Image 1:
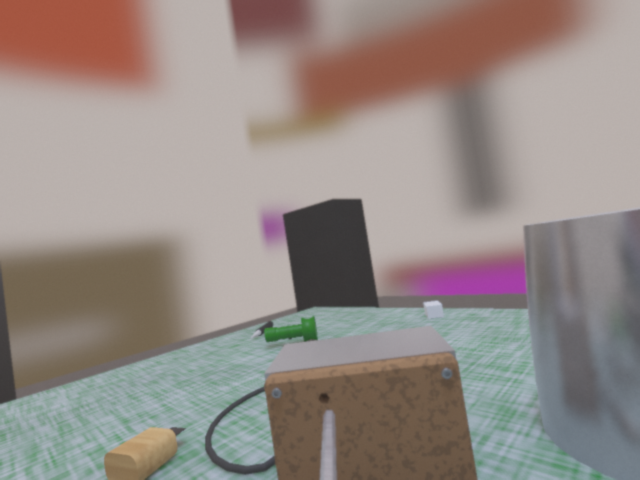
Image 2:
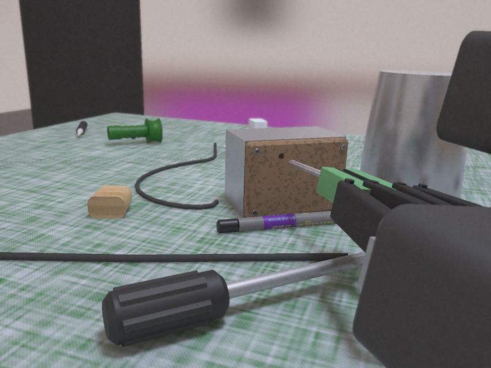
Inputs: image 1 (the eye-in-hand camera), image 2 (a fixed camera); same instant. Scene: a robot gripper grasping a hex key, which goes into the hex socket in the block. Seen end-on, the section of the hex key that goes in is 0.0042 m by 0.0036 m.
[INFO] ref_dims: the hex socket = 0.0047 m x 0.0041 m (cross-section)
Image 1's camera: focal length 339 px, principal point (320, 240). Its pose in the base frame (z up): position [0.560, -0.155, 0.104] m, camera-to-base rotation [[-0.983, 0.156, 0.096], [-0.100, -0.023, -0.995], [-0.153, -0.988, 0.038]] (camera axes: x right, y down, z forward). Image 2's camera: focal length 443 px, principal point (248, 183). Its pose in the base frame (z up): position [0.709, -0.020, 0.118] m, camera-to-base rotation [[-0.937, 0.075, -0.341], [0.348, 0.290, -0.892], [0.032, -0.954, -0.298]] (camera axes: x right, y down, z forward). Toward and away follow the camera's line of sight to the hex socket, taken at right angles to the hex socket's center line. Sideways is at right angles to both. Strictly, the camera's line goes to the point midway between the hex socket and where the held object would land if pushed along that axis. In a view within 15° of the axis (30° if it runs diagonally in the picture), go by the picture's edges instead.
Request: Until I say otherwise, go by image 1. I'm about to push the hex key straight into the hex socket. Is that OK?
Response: Not yet. Swing the hex key's back end 3° left and 4° away from the camera, pivoting on its tip. Twist it 9° counterclockwise, as seen from its back end. Move the hex key 3.0 mm left and 1.0 mm toward the camera. Then guide it straight in.
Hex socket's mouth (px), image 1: (324, 398)
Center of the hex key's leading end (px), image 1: (329, 415)
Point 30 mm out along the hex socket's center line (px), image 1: (315, 441)
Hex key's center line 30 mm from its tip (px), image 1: (328, 461)
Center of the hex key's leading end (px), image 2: (290, 162)
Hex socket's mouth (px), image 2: (281, 156)
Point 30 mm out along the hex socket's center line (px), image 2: (301, 167)
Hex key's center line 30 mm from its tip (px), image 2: (315, 172)
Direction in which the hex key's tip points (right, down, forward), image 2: [-0.42, -0.24, 0.88]
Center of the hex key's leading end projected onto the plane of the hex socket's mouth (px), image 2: (284, 158)
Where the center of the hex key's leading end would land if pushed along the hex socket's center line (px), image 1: (331, 402)
